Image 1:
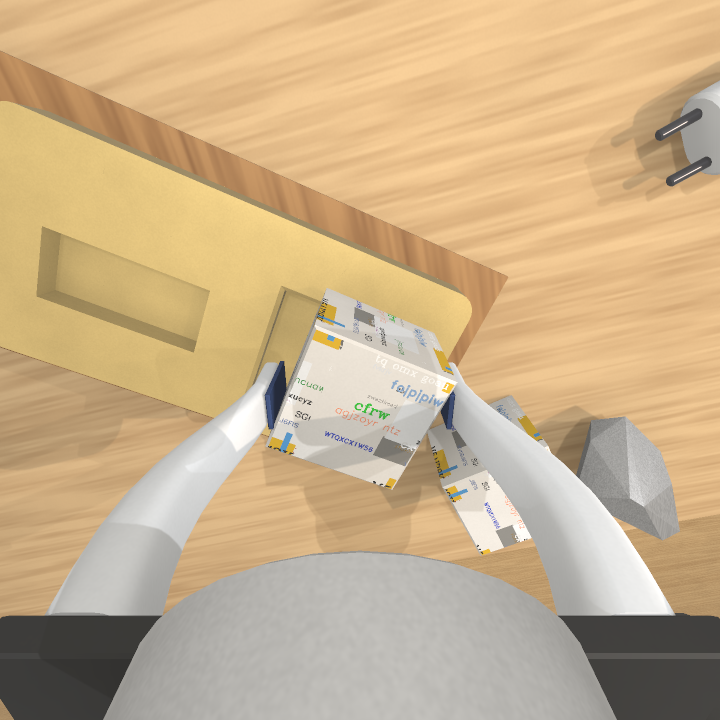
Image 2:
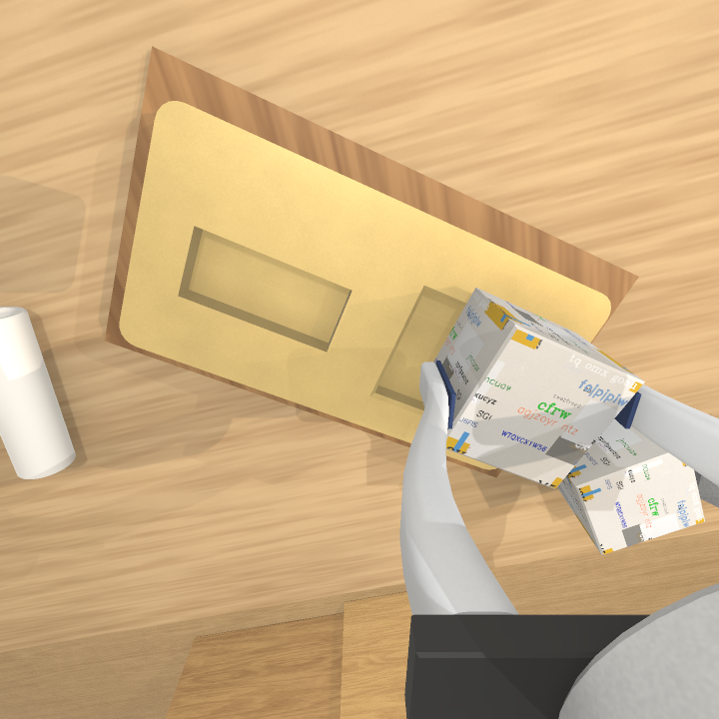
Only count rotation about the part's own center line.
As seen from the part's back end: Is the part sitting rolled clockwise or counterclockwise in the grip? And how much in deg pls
Clockwise, 23°
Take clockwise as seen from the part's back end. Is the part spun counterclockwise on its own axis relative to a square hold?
No
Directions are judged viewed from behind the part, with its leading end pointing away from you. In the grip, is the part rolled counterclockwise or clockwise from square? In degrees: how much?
Clockwise, 23°
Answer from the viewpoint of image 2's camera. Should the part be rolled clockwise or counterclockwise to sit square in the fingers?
Counterclockwise
